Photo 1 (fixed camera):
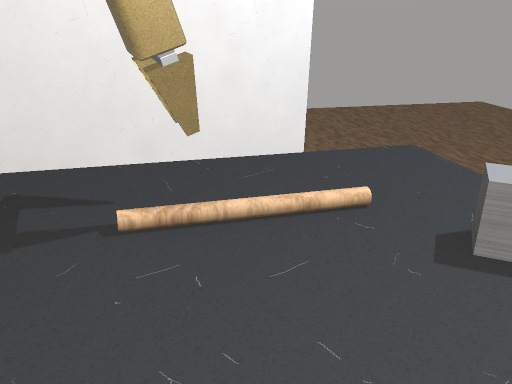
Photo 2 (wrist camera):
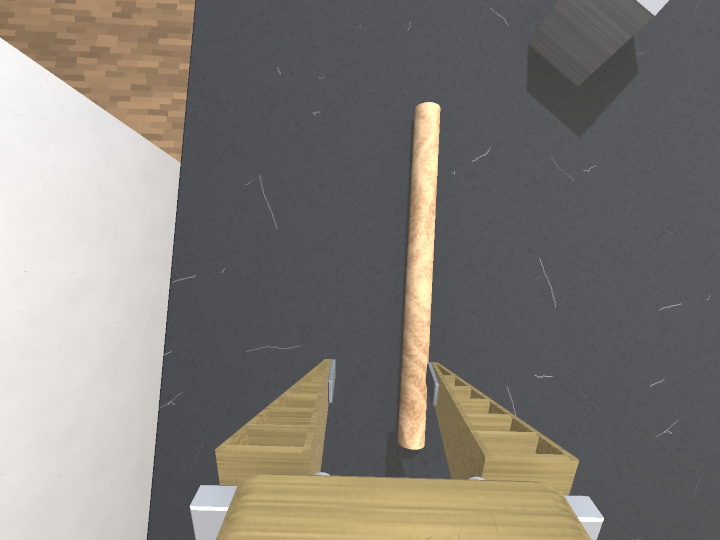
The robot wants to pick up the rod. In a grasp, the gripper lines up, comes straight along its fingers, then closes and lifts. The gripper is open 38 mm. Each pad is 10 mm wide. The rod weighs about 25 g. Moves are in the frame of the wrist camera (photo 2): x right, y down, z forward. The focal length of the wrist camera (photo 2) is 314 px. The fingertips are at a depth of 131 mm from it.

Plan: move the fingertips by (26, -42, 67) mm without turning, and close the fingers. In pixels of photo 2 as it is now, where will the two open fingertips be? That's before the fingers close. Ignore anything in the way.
(384, 268) and (445, 270)

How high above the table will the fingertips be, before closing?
6 mm

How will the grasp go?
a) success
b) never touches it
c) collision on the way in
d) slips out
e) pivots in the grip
a
